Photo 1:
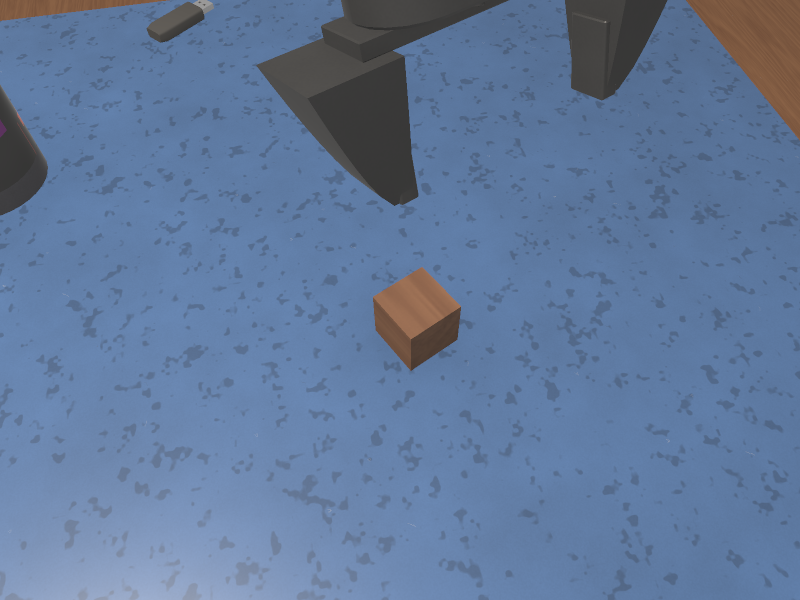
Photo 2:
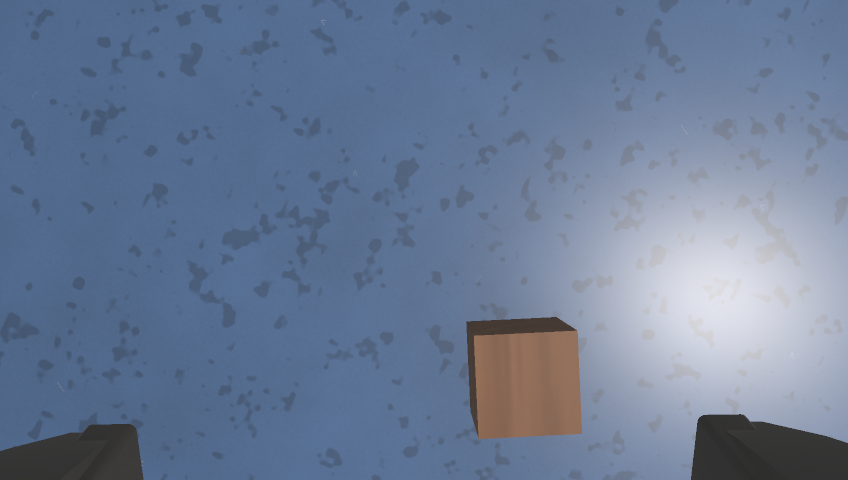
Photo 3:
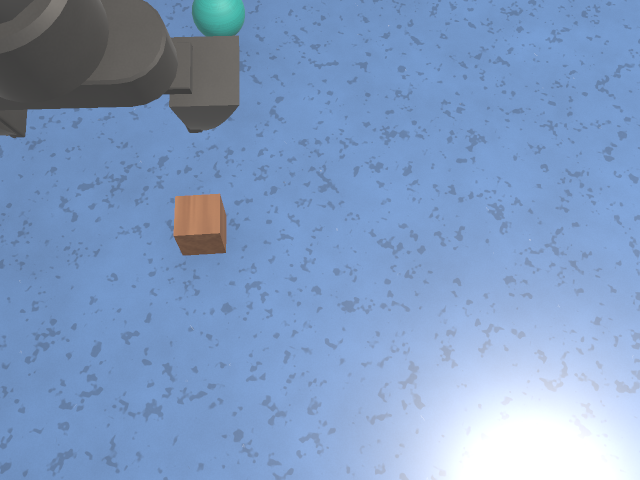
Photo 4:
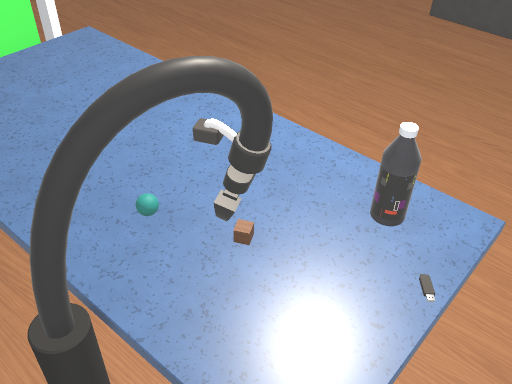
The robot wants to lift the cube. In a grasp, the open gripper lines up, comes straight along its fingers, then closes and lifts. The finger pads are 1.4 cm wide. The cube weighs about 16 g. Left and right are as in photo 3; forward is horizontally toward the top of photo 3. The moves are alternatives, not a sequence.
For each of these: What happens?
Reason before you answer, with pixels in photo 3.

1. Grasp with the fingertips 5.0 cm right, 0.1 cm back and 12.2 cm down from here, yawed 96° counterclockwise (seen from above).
Open fingertips: (227, 178) and (236, 284)
Their height above the table: -0.3 cm
Way in: a finger hits the table at (249, 283).
Answer: A finger hits the table on the way in.

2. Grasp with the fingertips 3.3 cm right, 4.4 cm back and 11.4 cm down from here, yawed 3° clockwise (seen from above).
Open fingertips: (135, 279) and (264, 281)
Their height above the table: 0.6 cm
Way in: clear.
Between the pads: nothing. They close 1.5 cm to the side of it.
Answer: The fingers miss it, and close on air.
